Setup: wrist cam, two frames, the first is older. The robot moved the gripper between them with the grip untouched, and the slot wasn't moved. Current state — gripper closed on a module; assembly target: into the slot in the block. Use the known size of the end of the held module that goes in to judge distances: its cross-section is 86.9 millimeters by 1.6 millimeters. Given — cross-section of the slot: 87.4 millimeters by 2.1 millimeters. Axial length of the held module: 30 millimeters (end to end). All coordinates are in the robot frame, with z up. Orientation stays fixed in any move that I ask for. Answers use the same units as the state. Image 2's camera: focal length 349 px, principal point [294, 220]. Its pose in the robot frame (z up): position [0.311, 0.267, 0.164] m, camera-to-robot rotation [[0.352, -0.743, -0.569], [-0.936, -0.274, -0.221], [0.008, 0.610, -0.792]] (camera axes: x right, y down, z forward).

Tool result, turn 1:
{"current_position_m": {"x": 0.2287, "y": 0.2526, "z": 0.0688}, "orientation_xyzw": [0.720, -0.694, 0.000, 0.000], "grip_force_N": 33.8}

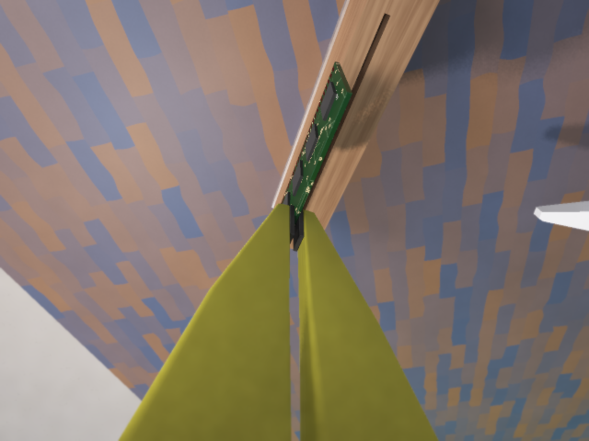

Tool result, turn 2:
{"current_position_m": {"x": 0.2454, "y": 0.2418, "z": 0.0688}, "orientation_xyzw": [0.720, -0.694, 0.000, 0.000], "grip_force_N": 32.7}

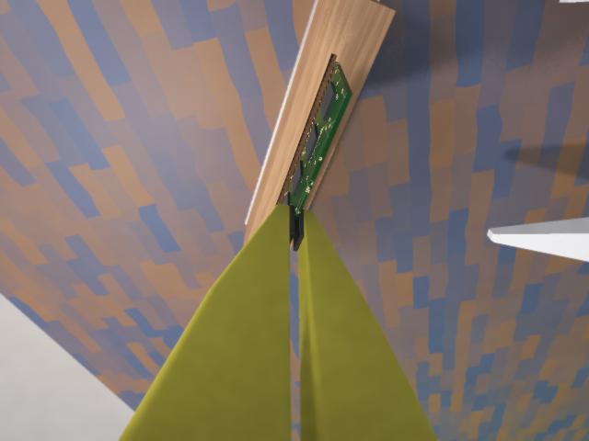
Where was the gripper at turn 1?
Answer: {"x": 0.2287, "y": 0.2526, "z": 0.0688}
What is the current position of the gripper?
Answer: {"x": 0.2454, "y": 0.2418, "z": 0.0688}
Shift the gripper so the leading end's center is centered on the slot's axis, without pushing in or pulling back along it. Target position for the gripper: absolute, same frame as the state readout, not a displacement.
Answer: {"x": 0.2456, "y": 0.2420, "z": 0.0688}
